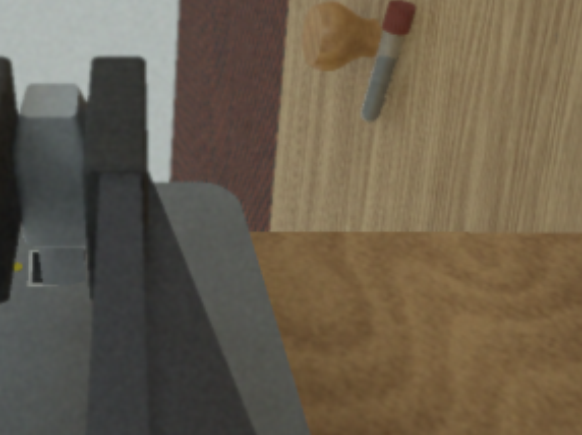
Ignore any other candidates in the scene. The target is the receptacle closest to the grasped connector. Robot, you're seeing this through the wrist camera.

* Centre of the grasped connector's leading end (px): (66, 269)
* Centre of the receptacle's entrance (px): (52, 267)
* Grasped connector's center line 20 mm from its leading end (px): (58, 186)
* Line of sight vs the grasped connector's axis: 41 deg
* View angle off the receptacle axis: 45 deg
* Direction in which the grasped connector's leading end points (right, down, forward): [0.00, 0.76, 0.65]
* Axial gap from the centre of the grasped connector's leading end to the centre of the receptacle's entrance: 9.5 mm
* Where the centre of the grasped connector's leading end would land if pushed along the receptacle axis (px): (64, 306)

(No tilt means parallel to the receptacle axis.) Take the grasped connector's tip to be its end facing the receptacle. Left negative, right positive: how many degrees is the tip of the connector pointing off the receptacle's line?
5°

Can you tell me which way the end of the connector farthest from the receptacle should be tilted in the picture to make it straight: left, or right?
Right

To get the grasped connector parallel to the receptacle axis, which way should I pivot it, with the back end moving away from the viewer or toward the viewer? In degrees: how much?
4 deg away

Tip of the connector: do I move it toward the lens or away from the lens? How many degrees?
Toward the lens, 4°

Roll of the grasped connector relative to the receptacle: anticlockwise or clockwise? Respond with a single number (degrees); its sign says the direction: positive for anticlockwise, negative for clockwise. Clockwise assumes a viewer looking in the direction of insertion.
-5

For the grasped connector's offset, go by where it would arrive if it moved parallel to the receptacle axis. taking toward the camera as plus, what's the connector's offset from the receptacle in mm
+9.8 mm

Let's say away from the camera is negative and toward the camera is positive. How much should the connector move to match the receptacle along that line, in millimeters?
-9.8 mm

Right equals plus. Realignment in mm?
-2.5 mm

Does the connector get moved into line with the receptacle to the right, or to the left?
left
